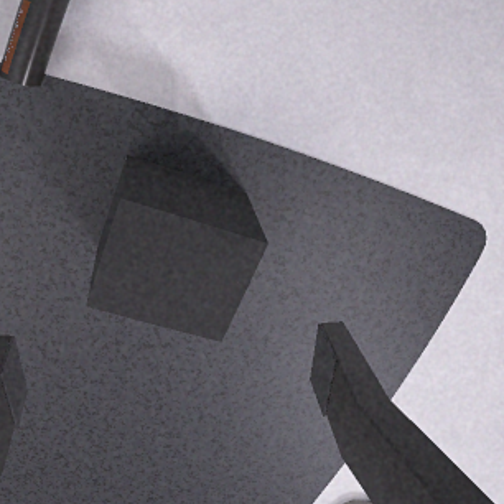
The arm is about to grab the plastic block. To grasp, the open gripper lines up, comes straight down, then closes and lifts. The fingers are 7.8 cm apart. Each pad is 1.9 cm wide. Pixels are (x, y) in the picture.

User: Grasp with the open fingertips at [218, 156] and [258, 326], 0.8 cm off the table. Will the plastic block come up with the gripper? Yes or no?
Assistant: No
